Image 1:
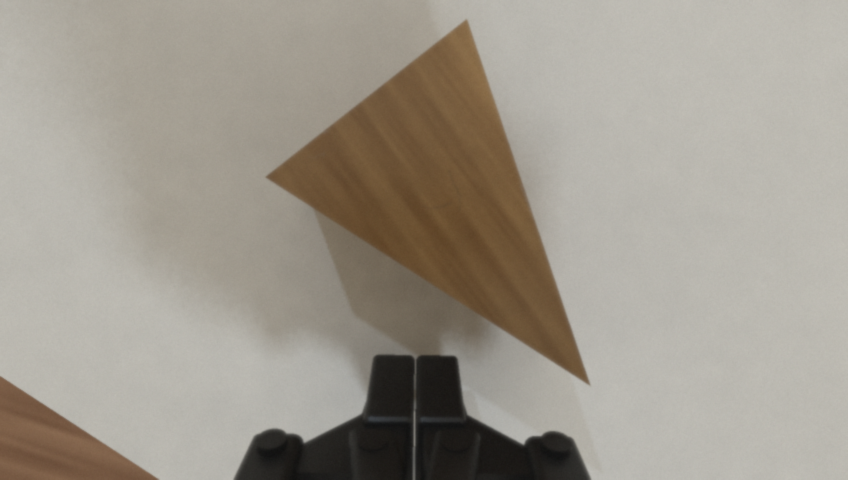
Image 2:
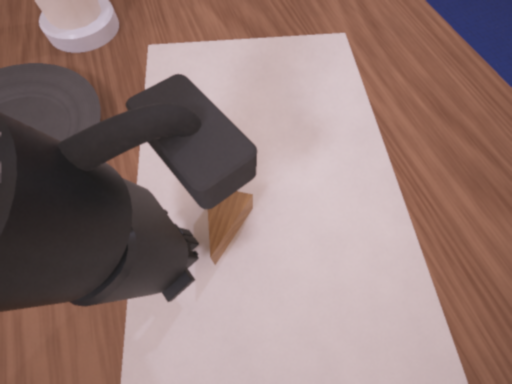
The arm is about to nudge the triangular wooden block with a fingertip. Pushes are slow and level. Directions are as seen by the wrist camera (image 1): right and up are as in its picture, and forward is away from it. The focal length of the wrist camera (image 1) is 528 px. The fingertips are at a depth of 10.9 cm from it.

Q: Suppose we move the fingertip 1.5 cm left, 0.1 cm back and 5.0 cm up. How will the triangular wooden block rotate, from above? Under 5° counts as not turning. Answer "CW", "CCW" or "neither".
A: CW
